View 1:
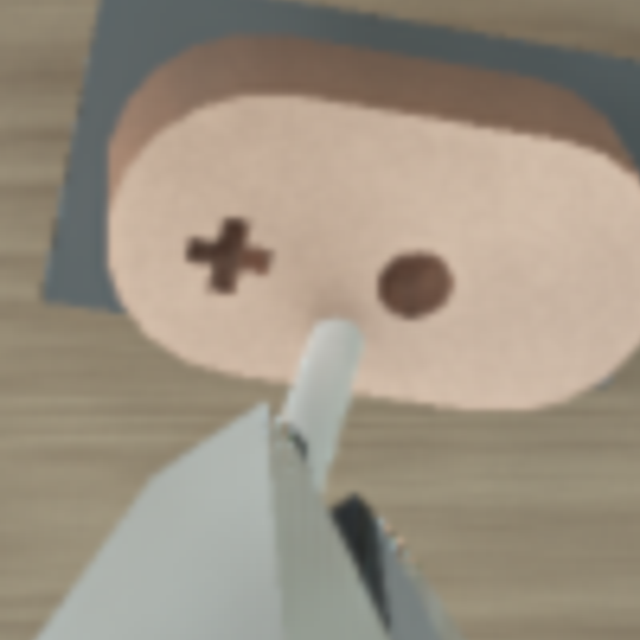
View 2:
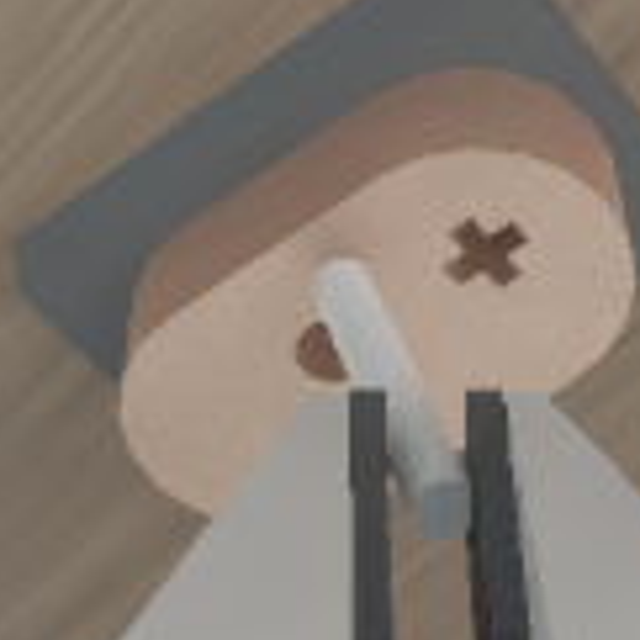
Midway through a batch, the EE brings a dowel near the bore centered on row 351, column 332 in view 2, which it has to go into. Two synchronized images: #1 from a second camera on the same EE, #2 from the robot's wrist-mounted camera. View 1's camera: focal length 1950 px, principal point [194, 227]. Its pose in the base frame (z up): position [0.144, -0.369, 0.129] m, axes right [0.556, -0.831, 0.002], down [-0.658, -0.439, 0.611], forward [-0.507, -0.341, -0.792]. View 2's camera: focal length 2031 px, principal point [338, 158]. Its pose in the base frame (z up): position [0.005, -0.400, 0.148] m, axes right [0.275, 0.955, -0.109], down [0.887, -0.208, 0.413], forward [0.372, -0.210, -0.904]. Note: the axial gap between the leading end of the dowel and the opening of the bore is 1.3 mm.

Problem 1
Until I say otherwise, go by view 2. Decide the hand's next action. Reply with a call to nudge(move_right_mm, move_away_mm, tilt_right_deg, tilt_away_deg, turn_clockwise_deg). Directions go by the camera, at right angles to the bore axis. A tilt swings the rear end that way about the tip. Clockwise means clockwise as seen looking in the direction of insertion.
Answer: nudge(-0.6, 7.3, -11, 9, 0)
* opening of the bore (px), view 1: [415, 285]
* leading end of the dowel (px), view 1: [337, 342]
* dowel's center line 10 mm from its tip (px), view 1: [316, 407]
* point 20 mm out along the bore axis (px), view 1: [455, 432]
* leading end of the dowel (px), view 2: [340, 284]
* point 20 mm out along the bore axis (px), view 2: [332, 533]
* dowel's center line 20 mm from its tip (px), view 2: [402, 419]
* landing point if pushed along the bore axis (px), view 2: [340, 274]
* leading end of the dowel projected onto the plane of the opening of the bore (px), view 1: [335, 334]
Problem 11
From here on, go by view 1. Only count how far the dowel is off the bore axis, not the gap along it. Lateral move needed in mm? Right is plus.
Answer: 6.8 mm
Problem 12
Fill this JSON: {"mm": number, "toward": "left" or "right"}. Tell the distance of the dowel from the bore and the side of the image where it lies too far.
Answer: {"mm": 6.8, "toward": "left"}
